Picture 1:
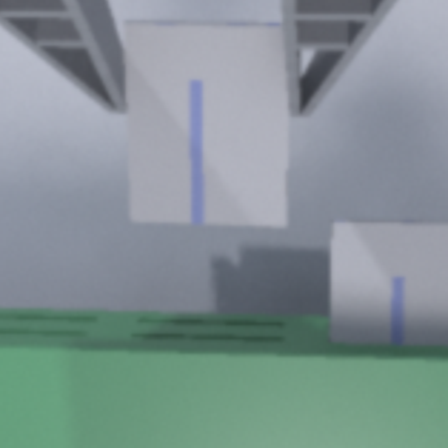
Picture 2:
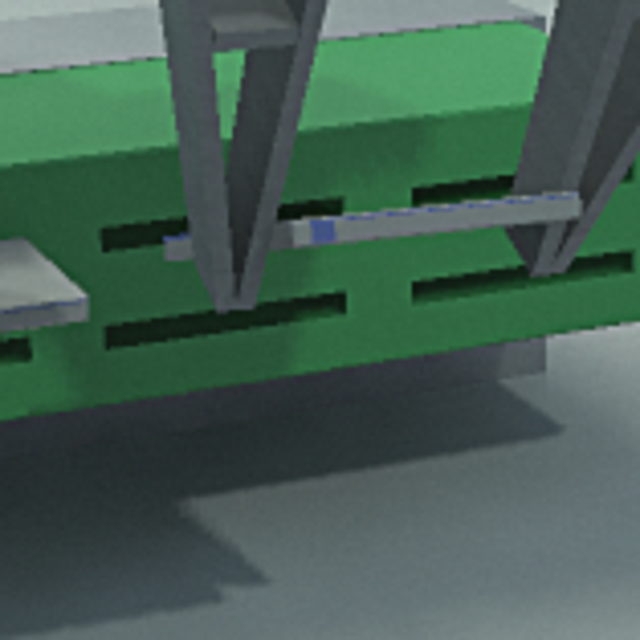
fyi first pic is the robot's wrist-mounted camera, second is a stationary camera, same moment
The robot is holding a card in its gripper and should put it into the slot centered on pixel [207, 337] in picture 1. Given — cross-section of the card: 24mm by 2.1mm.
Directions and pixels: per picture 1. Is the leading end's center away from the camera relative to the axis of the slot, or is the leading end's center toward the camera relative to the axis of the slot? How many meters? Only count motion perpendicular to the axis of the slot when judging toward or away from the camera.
Toward, 0.0039 m
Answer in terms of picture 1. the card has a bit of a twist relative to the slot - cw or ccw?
cw
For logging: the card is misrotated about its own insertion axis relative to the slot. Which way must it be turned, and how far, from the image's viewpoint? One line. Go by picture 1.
counterclockwise 1.6 degrees
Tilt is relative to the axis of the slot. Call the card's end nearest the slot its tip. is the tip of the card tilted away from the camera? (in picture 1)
yes
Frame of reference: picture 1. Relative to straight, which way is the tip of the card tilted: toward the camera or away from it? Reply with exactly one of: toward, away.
away
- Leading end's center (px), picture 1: (208, 221)
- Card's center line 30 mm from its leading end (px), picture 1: (206, 36)
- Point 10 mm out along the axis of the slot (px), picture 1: (207, 274)
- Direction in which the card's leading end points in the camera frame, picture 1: [0.01, 0.93, 0.36]
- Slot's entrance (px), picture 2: (224, 224)
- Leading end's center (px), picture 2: (295, 236)
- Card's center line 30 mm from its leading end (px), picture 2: (430, 220)
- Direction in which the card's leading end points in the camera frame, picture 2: [-0.36, 0.12, 0.93]
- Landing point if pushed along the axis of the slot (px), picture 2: (220, 184)
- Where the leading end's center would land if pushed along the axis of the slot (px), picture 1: (207, 343)
